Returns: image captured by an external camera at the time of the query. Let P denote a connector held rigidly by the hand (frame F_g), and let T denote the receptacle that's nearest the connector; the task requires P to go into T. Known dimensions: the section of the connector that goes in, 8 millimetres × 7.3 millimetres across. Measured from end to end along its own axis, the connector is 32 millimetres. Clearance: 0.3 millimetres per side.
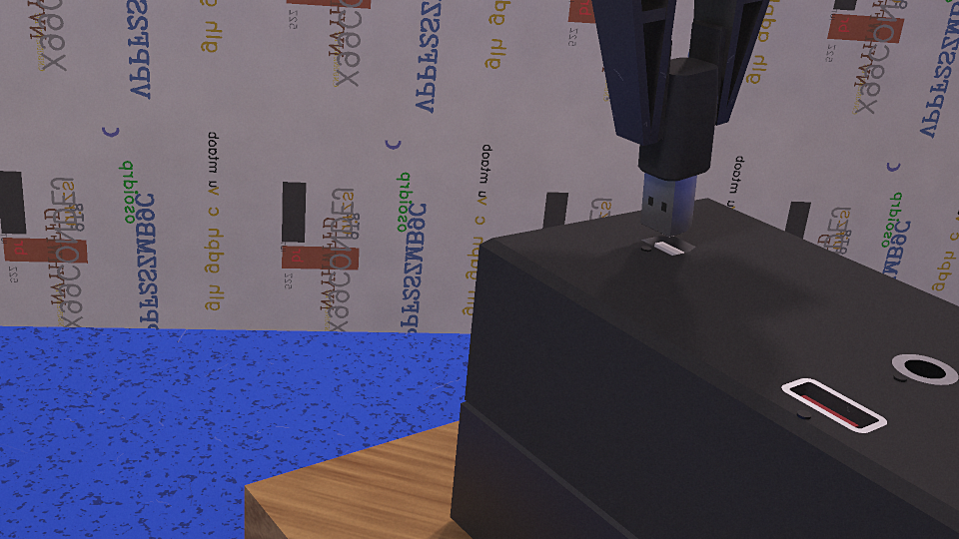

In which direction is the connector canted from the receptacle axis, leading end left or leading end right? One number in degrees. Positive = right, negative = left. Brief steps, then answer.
Leading end at (668, 226)
30 mm back along its center line: (682, 77)
If it were straight, that would be at (694, 75)
The difference has a component of 10.8 px left
At about 5.52 px/mm, that's 10.8 / 5.52 = 2.0 mm
Its tail end leans asin(2.0 / 30) = 4° that way, so its leading end points right
=> 4

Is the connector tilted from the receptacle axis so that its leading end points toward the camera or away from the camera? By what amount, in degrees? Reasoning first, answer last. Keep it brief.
If it were straight, the connector would be seen about 70° from end-on
It's seen about 66° from end-on
Its tail end leans 70 - 66 = 4° toward the camera, so its leading end points away from the camera
=> away, 4 degrees

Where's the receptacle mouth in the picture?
(670, 244)

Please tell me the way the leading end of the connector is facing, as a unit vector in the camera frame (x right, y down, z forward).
[-0.01, 0.89, 0.45]

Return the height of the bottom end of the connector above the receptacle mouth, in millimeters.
3.9 mm

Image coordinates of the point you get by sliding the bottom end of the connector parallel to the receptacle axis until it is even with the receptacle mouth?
(665, 244)
